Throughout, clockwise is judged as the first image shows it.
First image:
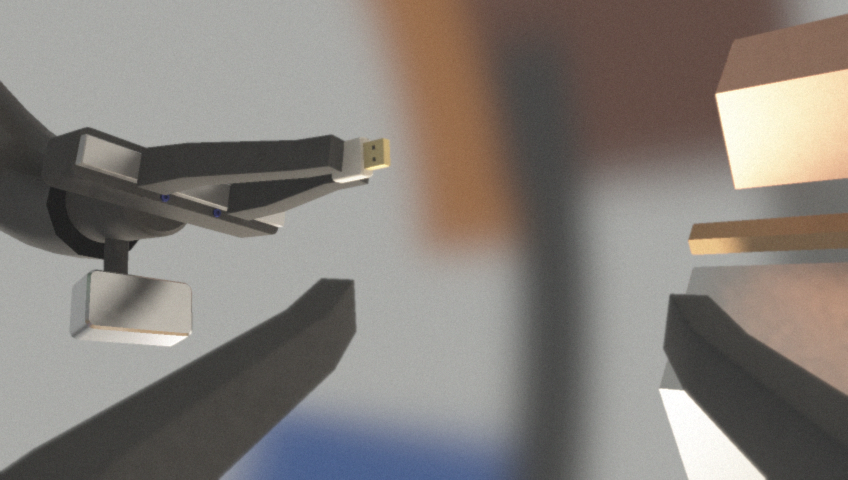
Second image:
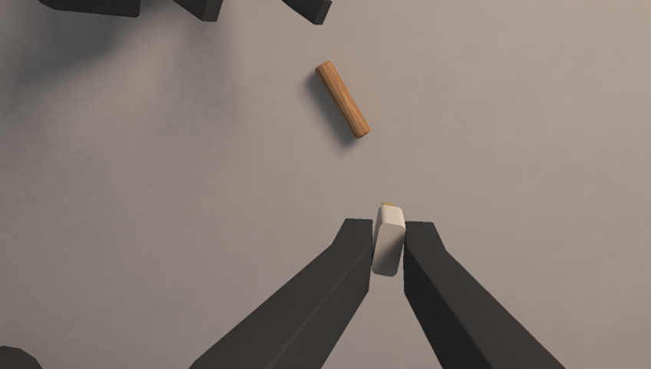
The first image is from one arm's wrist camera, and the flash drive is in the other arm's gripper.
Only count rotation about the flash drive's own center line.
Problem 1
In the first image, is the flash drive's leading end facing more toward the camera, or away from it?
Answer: Toward

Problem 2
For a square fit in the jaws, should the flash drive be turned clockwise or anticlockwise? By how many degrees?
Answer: Clockwise, 9.1°
